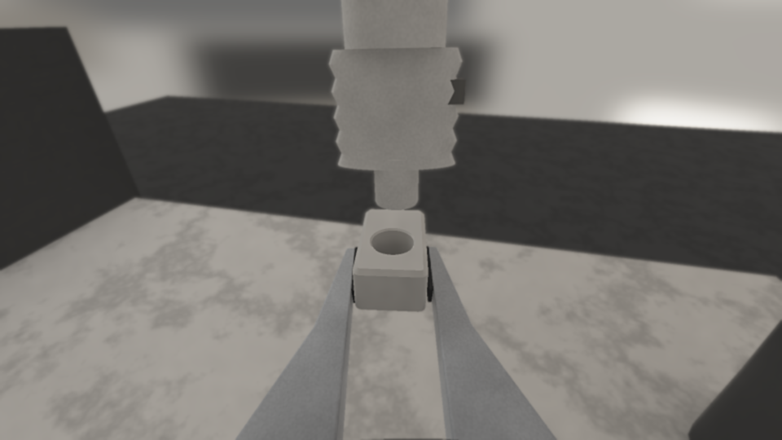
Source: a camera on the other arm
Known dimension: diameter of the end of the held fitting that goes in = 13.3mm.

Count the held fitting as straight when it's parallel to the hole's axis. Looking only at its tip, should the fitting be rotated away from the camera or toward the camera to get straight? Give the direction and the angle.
Away from the camera, 5°
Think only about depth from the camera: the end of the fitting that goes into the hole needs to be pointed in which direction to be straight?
Away from the camera
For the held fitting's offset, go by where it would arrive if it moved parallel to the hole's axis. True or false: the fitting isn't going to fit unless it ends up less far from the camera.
False
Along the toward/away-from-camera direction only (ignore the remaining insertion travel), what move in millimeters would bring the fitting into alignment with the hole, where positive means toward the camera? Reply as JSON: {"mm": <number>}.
{"mm": -1.5}
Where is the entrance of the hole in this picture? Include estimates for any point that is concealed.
[392, 240]
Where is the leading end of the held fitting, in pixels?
[396, 201]
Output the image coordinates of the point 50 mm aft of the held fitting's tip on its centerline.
[394, 11]
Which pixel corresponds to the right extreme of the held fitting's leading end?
[416, 201]
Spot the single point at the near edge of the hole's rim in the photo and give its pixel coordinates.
[392, 253]
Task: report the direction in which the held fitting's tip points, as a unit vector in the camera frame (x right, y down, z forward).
[0.02, 0.89, 0.45]
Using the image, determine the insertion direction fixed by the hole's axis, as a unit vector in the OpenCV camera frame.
[0.00, 0.85, 0.53]
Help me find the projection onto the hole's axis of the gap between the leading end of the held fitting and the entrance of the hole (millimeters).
15.9 mm
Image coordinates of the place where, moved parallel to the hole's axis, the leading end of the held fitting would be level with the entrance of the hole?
[396, 243]
